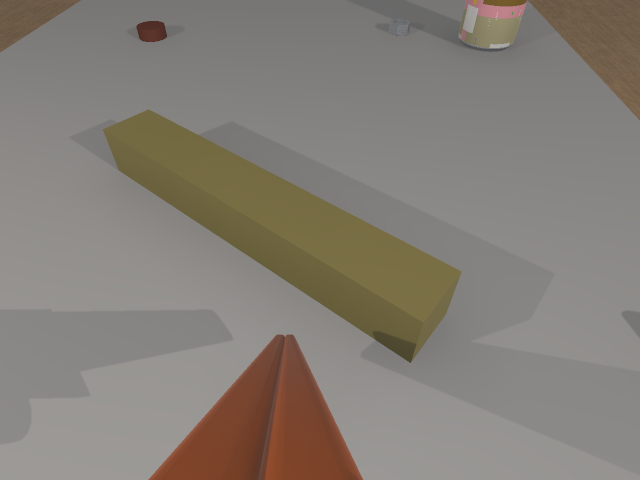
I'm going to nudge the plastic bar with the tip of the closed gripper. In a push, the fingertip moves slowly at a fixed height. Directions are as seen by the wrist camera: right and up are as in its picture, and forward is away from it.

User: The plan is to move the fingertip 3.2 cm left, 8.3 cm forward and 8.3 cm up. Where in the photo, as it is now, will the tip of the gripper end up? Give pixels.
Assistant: (240, 159)

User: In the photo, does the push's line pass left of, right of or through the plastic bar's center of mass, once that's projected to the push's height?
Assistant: Through it

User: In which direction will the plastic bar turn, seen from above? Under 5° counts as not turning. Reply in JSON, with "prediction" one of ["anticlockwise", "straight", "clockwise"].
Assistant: {"prediction": "straight"}

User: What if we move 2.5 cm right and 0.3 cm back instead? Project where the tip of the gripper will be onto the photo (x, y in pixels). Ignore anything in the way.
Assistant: (354, 349)

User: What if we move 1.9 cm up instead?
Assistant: (285, 294)

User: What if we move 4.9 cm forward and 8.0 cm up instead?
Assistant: (293, 152)
